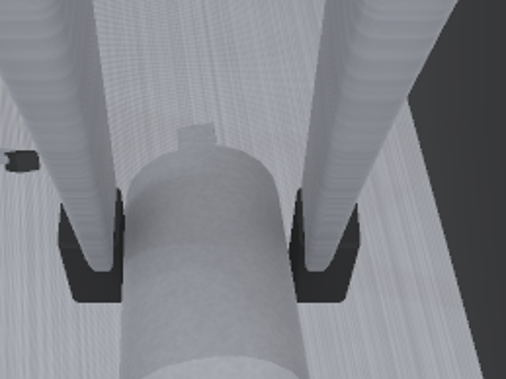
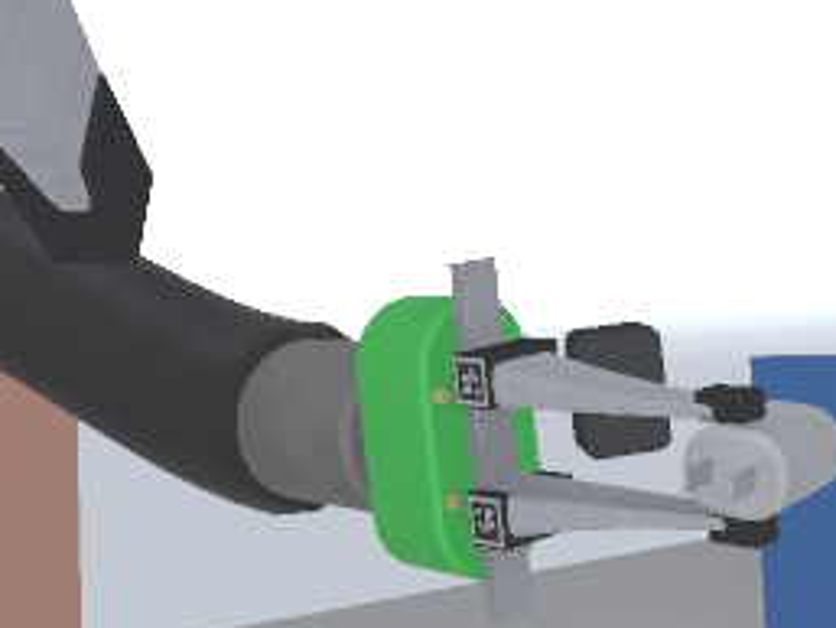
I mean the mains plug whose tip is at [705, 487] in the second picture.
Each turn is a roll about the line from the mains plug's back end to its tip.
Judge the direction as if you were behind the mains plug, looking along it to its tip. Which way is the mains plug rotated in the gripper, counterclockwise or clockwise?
Counterclockwise
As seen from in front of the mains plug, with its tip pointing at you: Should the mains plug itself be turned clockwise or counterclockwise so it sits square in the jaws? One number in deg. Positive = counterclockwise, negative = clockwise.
9
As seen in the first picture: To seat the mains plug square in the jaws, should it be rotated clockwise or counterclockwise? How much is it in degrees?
Clockwise, 9°
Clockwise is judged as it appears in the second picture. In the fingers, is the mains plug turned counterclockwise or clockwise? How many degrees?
Clockwise, 9°
